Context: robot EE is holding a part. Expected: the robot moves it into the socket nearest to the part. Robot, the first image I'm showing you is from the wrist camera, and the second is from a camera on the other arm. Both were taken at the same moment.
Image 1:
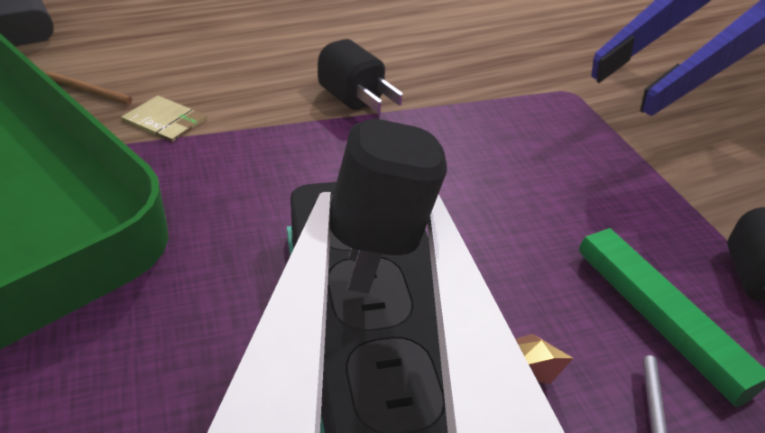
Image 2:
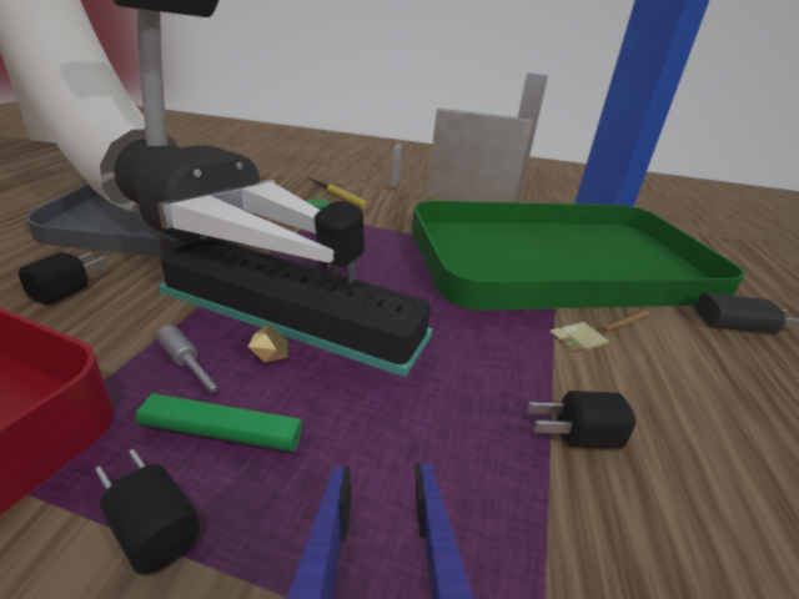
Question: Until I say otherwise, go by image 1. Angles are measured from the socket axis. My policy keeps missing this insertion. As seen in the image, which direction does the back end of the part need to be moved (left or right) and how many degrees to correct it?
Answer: Left, 11 degrees
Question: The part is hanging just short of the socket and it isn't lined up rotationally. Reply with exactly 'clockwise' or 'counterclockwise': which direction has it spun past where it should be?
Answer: clockwise
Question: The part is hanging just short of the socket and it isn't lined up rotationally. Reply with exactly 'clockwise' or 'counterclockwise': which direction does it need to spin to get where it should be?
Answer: counterclockwise
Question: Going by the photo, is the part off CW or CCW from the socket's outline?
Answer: It's off 11° CW.
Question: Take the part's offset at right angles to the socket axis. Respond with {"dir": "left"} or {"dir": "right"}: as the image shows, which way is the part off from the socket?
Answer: {"dir": "left"}
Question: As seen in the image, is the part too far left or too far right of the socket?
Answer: Too far left
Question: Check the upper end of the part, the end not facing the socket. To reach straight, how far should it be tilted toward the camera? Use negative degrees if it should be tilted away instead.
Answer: 3°
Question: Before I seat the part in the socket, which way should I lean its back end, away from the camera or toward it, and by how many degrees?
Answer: Toward the camera, by 3 degrees.
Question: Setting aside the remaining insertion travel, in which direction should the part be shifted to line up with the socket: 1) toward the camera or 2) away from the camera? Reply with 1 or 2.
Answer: 2
